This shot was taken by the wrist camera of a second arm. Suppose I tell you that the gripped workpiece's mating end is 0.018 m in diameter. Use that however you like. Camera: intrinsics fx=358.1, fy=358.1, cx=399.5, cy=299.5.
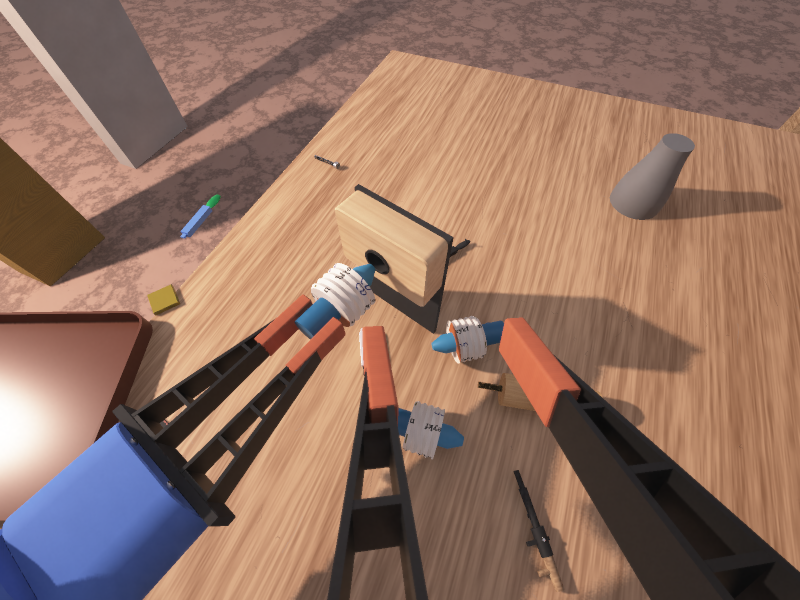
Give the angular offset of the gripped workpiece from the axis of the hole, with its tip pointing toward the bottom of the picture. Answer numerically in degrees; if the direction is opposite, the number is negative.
0
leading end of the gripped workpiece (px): (371,267)
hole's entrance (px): (376,262)
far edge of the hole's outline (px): (372,266)
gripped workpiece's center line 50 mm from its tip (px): (325,312)
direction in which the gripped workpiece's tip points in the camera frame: [0.62, -0.67, 0.41]
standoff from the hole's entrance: 5.4 mm
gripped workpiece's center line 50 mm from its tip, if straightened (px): (325,312)
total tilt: 0°
